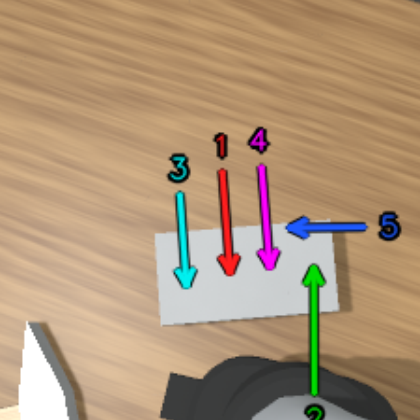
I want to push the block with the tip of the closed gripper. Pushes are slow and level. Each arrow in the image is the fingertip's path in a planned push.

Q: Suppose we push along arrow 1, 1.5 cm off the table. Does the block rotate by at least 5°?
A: Yes
